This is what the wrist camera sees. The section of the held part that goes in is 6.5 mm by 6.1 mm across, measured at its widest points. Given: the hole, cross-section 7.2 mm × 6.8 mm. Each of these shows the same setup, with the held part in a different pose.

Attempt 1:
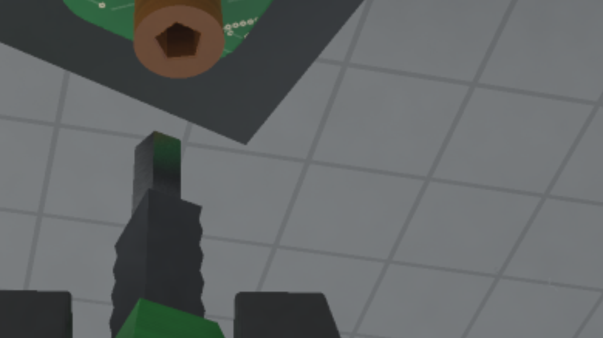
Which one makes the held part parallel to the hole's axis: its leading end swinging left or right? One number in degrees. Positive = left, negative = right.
1
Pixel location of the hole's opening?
[179, 42]
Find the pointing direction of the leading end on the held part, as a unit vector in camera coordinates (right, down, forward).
[0.02, -0.54, 0.84]

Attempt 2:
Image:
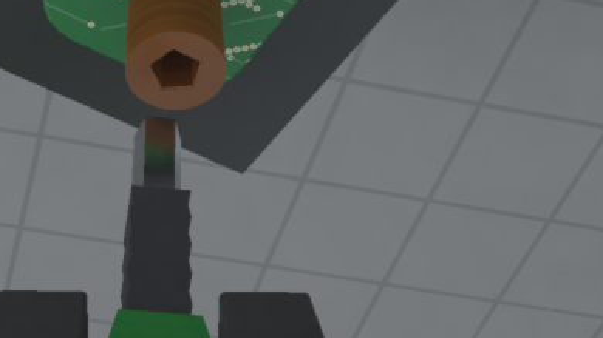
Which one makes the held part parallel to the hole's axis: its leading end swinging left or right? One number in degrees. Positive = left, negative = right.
1
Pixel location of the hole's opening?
[175, 71]
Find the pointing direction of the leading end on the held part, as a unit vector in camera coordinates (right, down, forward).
[0.02, -0.62, 0.79]

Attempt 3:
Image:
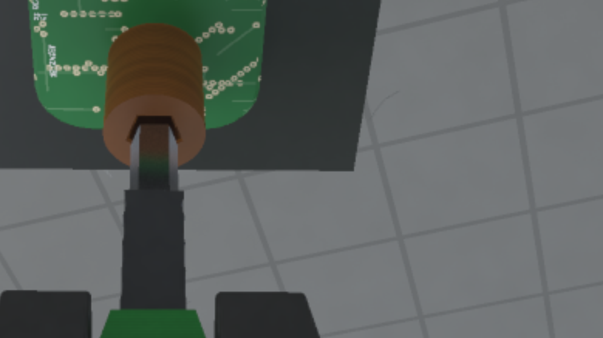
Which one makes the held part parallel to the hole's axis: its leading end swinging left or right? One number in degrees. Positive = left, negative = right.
0
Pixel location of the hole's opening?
[154, 133]
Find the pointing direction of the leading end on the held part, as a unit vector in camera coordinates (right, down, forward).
[0.00, -0.58, 0.81]

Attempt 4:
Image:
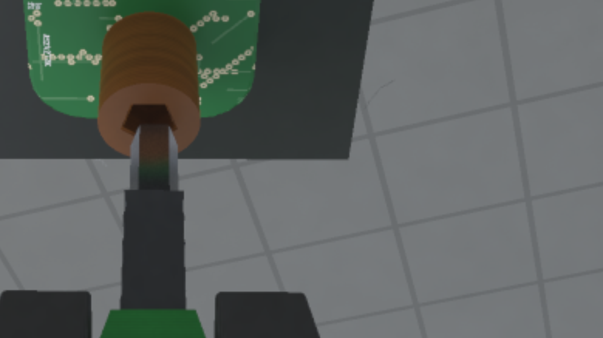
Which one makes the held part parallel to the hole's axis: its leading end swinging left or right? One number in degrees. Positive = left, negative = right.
0
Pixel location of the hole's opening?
[149, 122]
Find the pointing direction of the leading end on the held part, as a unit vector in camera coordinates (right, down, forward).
[0.00, -0.58, 0.81]

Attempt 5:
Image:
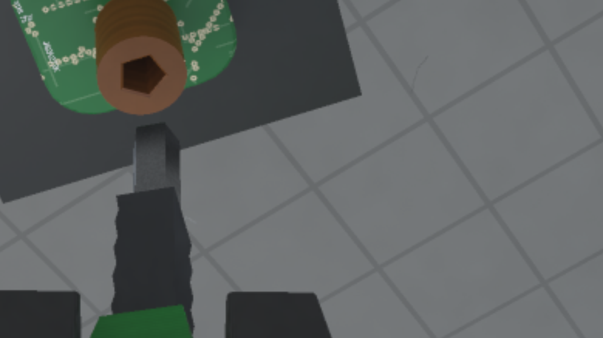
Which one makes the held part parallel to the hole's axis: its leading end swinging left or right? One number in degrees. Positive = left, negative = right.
5
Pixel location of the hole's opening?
[142, 76]
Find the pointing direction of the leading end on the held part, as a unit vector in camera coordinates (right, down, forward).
[0.00, -0.58, 0.81]

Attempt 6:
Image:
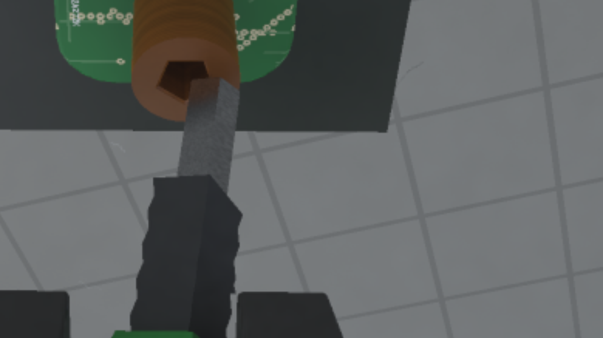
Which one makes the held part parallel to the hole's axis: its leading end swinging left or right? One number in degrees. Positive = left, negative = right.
10
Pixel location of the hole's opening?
[185, 80]
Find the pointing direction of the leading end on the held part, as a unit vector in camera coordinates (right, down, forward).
[0.15, -0.81, 0.56]

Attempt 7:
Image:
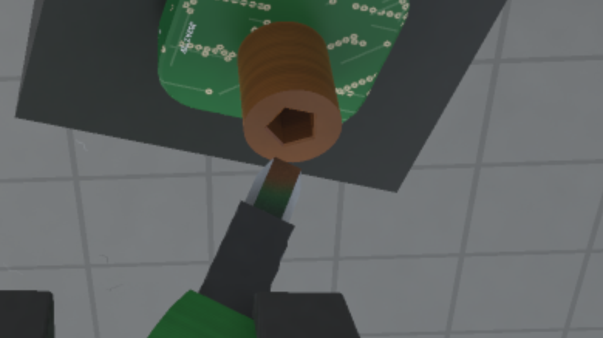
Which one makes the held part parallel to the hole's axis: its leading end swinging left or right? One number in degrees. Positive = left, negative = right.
17
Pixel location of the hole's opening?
[292, 127]
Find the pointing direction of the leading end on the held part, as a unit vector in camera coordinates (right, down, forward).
[0.34, -0.42, 0.84]

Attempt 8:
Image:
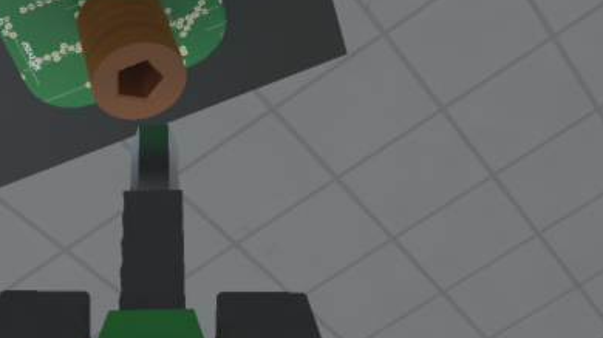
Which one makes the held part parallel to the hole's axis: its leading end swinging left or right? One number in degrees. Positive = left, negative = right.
12
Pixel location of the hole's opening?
[139, 81]
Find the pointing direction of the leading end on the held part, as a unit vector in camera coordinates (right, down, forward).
[0.00, -0.58, 0.81]
